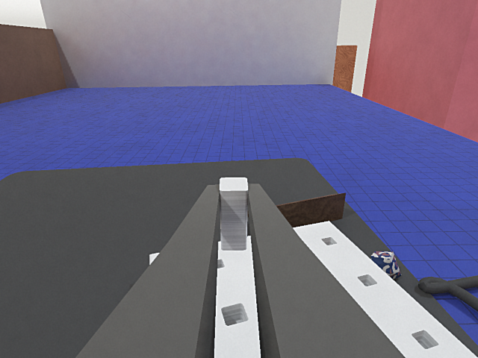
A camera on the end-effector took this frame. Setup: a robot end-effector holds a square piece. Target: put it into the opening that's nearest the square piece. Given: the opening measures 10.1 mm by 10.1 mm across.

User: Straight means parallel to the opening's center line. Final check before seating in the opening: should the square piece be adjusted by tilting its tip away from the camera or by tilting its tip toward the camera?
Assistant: It should be adjusted by tilting its tip 3° toward the camera.
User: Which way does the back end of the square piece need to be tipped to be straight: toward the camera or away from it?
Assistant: The back end needs to be tipped away from the camera.
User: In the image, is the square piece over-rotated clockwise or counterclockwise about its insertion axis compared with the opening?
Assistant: clockwise
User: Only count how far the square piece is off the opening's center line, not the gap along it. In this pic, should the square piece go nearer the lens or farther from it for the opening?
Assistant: Nearer
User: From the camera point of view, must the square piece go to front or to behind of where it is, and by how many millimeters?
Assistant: To front, 2.7 mm
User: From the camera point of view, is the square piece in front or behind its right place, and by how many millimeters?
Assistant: Behind, 2.7 mm
